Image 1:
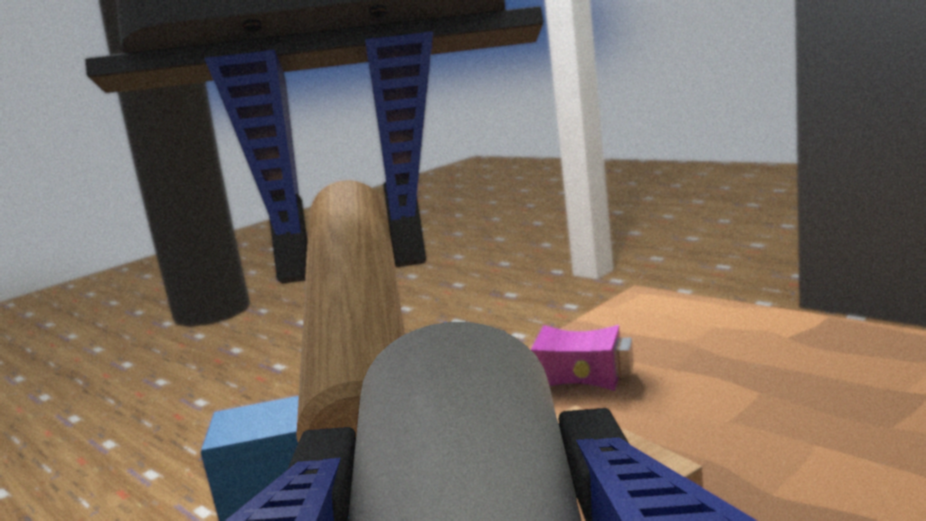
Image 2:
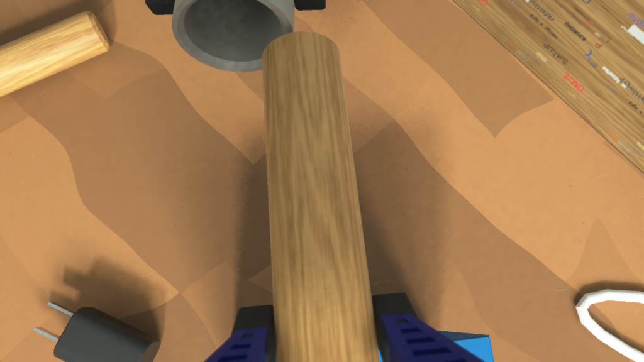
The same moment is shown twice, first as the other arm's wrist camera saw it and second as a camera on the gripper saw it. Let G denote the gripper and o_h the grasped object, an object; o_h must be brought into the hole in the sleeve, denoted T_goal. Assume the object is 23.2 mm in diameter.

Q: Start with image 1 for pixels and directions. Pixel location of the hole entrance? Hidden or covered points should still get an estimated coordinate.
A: (455, 400)
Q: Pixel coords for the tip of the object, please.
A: (358, 436)
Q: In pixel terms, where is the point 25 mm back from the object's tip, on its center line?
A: (355, 360)
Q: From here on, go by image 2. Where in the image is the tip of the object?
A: (300, 53)
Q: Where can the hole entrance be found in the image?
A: (233, 34)
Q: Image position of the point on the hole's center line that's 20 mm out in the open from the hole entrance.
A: (227, 91)
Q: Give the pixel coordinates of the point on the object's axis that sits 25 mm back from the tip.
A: (306, 124)
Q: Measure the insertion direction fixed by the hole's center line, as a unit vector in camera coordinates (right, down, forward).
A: [0.01, -0.90, 0.44]
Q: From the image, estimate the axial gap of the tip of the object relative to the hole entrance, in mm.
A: 1.1
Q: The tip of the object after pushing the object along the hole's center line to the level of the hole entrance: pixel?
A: (300, 50)
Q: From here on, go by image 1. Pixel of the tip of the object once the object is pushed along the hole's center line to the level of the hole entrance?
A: (358, 440)
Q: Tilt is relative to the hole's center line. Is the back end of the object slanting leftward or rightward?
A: It slants leftward.
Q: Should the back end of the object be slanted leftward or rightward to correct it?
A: It should be slanted rightward.
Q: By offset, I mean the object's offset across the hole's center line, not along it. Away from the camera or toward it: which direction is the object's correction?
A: Toward the camera.
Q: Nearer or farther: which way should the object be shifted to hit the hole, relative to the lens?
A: Nearer
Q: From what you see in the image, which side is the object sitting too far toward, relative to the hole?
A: The left
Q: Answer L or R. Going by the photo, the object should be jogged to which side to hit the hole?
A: R
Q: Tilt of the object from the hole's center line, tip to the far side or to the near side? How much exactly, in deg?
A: 1° to the near side
